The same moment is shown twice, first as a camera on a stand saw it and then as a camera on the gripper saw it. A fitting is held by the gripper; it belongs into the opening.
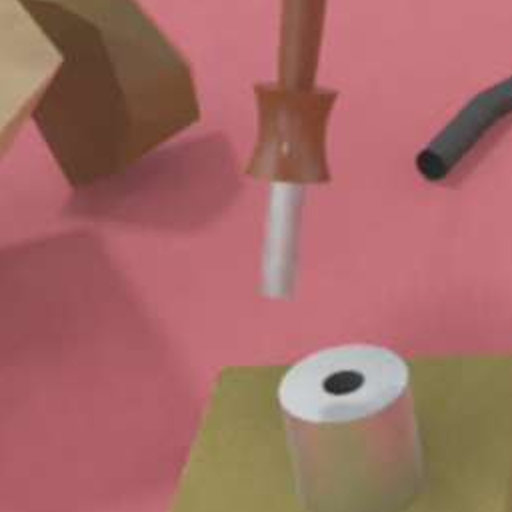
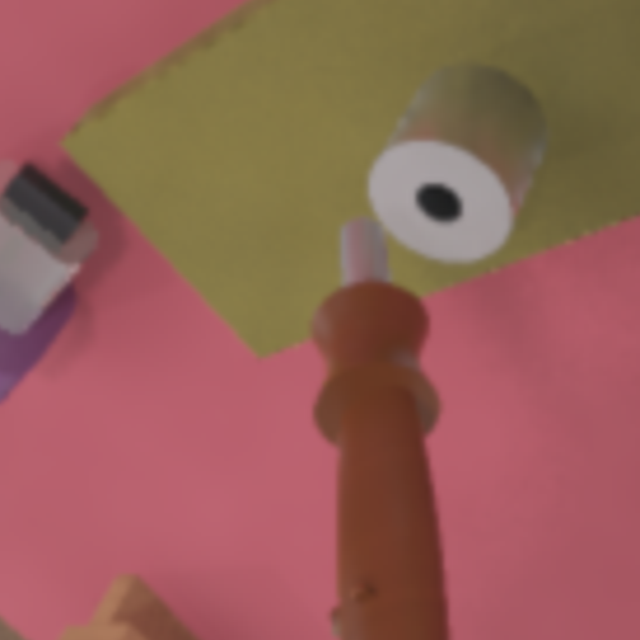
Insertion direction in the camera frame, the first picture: [0.14, 0.93, 0.34]
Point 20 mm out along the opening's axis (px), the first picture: (314, 223)
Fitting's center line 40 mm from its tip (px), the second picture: (391, 599)

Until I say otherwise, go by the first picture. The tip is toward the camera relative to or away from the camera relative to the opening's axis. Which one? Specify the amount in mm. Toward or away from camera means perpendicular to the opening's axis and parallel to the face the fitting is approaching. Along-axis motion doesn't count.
Away, 2 mm

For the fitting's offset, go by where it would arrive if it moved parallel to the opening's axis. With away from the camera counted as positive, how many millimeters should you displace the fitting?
-2 mm
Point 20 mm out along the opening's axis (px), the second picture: (365, 346)

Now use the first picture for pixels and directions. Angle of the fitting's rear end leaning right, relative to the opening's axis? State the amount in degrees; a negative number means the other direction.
15.7
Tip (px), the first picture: (277, 293)
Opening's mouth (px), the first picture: (343, 382)
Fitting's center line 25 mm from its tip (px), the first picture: (298, 62)
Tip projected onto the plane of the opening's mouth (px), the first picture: (294, 383)
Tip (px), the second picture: (362, 235)

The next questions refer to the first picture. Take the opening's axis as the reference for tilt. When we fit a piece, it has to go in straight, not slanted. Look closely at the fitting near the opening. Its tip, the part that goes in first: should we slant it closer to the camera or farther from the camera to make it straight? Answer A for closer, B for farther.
B
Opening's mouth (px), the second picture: (439, 203)
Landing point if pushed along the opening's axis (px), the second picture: (405, 158)
